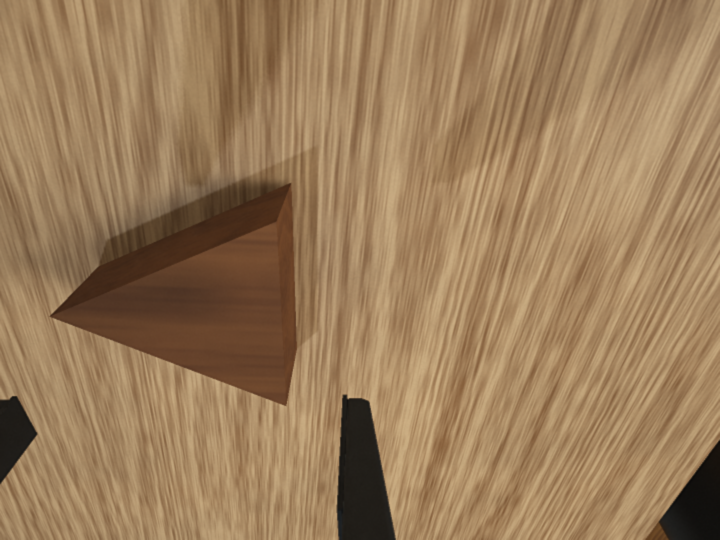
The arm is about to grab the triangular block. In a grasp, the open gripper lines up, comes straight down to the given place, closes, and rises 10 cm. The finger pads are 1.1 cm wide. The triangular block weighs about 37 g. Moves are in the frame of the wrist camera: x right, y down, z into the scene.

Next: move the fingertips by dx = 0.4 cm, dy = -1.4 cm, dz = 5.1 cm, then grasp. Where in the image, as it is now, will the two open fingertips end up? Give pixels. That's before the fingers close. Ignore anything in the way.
(159, 316) and (362, 315)

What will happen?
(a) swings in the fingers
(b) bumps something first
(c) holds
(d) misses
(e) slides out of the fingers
b

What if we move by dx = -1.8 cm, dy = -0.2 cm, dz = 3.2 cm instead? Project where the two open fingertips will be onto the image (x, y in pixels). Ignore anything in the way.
(45, 370) and (279, 369)

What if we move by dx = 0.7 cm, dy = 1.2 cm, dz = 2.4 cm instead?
(124, 434) and (374, 433)
